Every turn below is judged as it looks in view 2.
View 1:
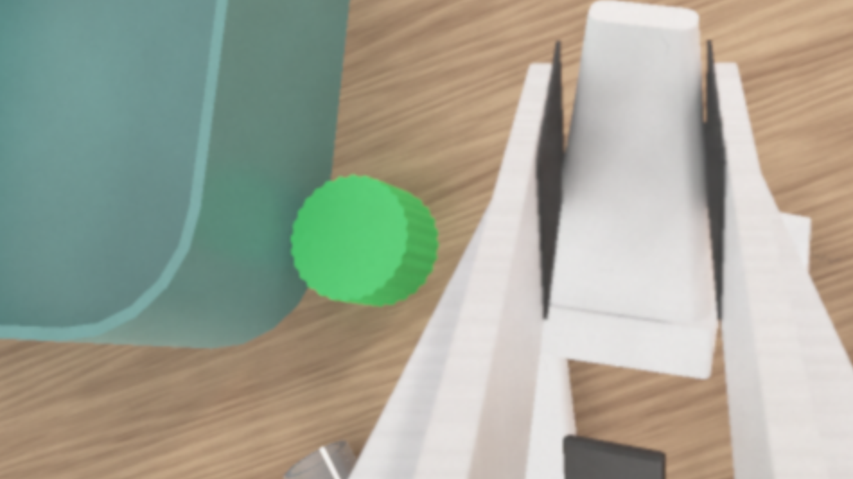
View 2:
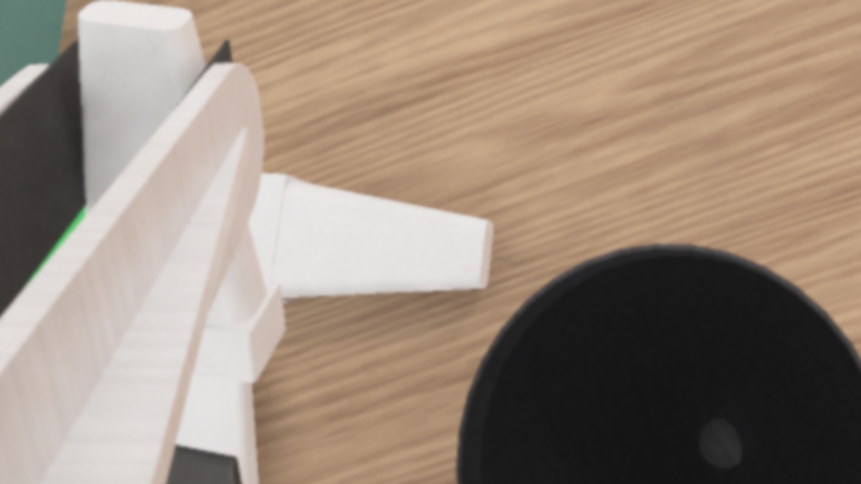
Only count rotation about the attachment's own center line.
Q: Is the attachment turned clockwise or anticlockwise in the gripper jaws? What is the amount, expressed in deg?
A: 9° clockwise
